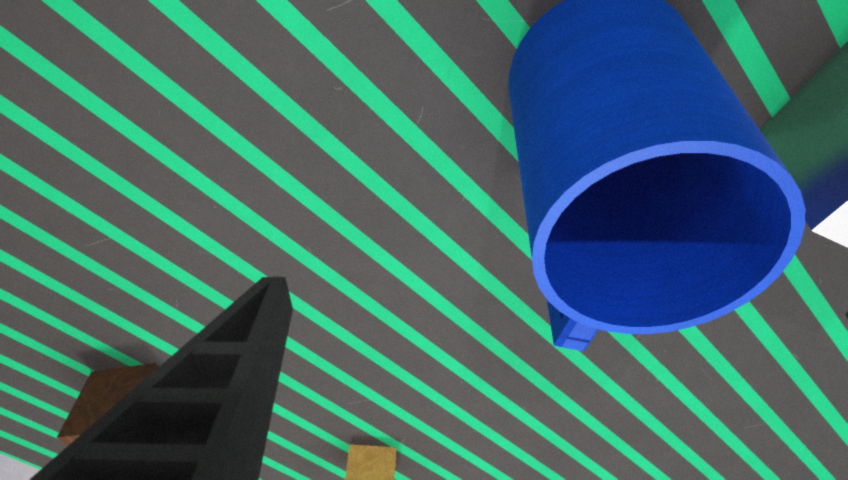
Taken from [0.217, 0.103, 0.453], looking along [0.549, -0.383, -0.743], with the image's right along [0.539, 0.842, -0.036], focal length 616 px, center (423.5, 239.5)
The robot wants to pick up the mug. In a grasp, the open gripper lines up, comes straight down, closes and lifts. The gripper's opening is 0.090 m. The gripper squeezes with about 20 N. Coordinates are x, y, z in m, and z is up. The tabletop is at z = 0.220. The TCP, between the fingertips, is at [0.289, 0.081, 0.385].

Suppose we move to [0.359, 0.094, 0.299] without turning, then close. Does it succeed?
Yes

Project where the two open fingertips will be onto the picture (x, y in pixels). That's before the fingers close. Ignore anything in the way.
[513, 211] and [800, 213]

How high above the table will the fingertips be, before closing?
0.079 m
